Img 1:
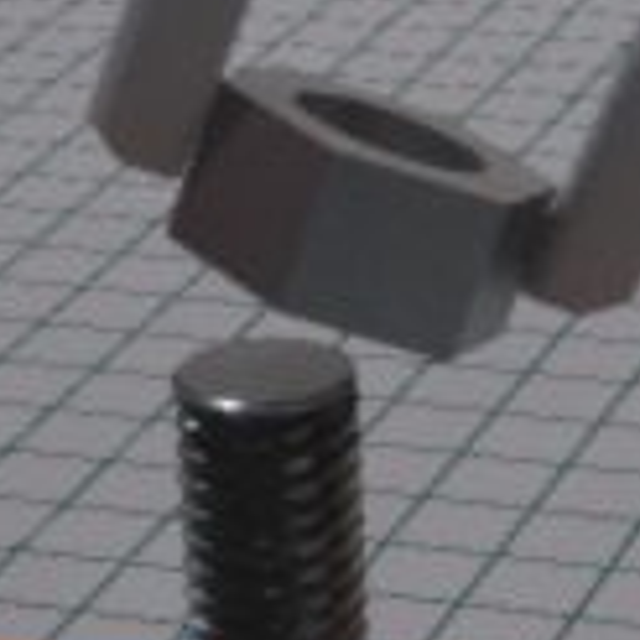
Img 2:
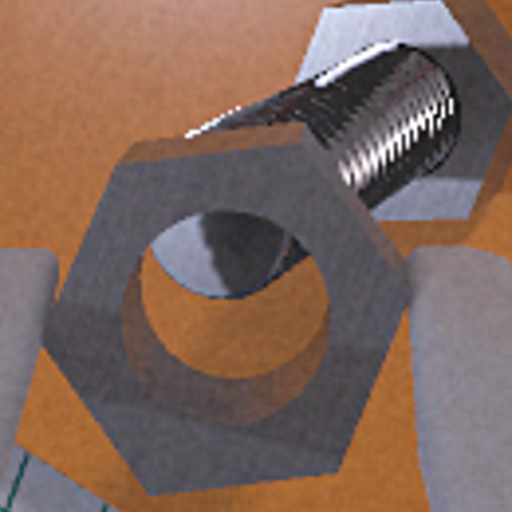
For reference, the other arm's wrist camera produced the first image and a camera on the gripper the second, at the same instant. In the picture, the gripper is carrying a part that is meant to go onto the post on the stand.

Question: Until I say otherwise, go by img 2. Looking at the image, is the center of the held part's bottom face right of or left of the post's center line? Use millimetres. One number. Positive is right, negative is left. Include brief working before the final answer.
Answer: Leading end at (235, 280), post at (212, 217)
Gap along the axis ≈ 5.8 mm
Pushed straight on, it lands at (272, 255)
Its miss has a component of 60.3 px right
Scale that way ≈ 13.29 px/mm
Offset = 60.3 / 13.29 = 4.5 mm
=> 4.5
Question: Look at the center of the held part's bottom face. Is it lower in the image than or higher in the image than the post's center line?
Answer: Lower
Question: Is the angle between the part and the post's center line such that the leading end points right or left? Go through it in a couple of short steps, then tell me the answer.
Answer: Leading end at (235, 280)
10 mm back along its center line: (225, 317)
If it were straight, that would be at (163, 328)
The difference has a component of 56.6 px right
At about 15.22 px/mm, that's 56.6 / 15.22 = 3.7 mm
Its tail end leans asin(3.7 / 10) = 22° that way, so its leading end points left
=> Left
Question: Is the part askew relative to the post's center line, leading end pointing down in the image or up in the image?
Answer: Down
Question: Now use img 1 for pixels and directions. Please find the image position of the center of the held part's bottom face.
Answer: (335, 289)
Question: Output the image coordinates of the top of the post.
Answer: (264, 368)
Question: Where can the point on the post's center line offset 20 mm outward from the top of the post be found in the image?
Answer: (248, 54)
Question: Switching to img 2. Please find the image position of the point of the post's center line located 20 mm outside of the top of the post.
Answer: (61, 304)
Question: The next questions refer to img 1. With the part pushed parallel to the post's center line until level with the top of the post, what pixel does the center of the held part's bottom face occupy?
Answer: (338, 378)
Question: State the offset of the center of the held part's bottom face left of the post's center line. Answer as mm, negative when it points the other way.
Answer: -4.6
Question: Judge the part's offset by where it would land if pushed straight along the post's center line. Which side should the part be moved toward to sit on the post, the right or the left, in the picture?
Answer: left
